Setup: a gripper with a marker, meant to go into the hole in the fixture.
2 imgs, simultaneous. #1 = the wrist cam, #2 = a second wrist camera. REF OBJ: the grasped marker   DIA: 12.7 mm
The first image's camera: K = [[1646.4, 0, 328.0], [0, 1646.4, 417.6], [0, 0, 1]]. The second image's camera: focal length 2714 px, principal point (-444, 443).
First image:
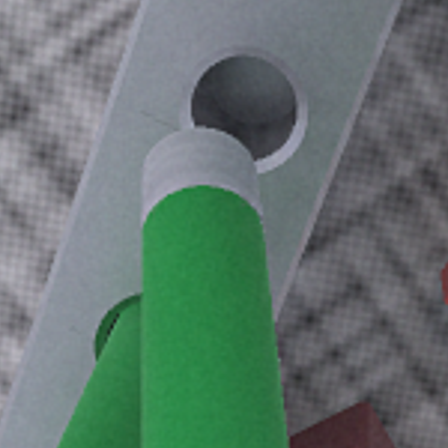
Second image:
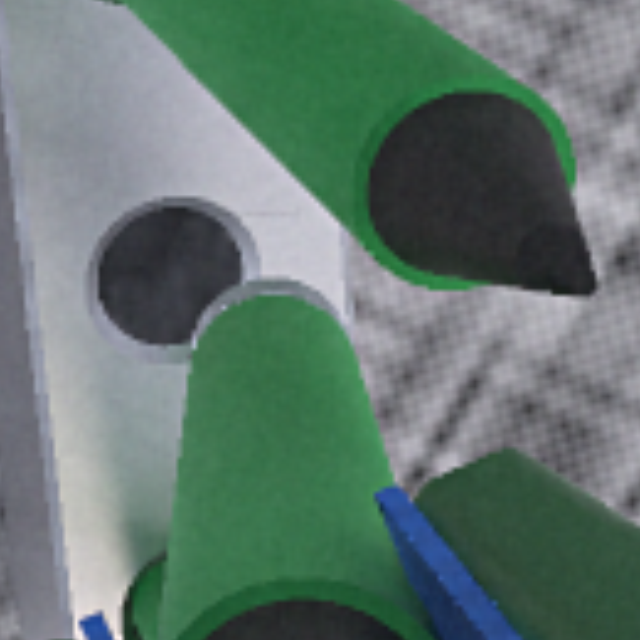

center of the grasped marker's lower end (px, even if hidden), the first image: (199, 175)
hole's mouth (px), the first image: (243, 111)
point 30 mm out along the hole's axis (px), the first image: (222, 164)
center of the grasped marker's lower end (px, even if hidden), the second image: (270, 352)
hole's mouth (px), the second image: (173, 281)
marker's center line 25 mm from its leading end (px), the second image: (274, 398)
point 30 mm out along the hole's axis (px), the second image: (252, 390)
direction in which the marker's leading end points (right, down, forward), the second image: [0.24, -0.17, 0.96]
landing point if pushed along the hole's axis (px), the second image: (193, 253)
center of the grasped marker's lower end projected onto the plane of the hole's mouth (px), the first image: (221, 123)
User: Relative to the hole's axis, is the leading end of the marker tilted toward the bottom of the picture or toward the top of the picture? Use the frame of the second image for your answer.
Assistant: down
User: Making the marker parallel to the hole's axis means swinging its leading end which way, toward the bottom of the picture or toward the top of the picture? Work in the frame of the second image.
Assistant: up
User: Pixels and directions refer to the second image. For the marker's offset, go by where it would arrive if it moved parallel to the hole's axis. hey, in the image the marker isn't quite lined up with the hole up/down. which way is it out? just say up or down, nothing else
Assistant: up
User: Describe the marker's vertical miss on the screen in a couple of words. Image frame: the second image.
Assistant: Too far up
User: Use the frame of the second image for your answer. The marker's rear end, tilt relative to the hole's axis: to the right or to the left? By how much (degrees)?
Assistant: left, 14 degrees
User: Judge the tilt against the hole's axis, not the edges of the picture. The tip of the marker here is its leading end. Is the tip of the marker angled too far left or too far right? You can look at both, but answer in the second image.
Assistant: Too far right
